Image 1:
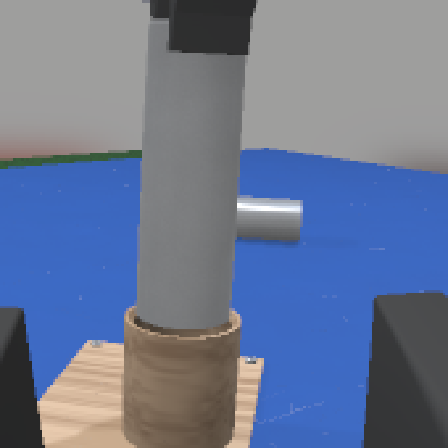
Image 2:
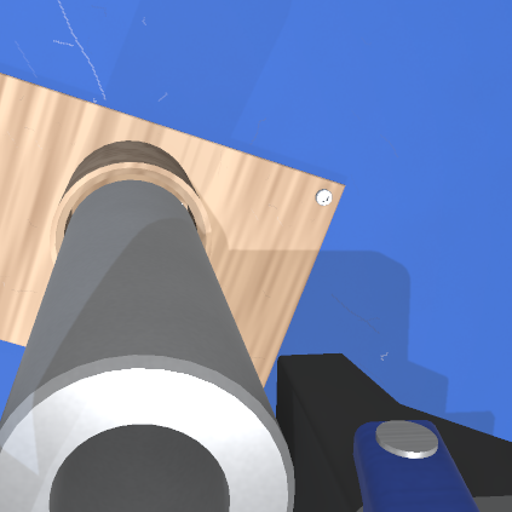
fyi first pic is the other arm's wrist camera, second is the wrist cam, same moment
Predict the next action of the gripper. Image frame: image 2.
It's lined up and straight, so push it straight in.
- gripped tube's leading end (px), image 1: [183, 313]
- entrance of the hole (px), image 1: [183, 317]
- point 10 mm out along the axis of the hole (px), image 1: [184, 289]
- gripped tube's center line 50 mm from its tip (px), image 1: [190, 167]
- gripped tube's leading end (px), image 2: [131, 244]
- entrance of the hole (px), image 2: [131, 242]
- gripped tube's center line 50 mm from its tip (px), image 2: [133, 324]
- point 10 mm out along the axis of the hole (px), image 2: [131, 254]
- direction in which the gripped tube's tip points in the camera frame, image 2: [-0.03, -0.25, 0.97]
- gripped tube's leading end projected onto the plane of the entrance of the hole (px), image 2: [131, 242]
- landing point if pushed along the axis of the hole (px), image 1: [183, 317]
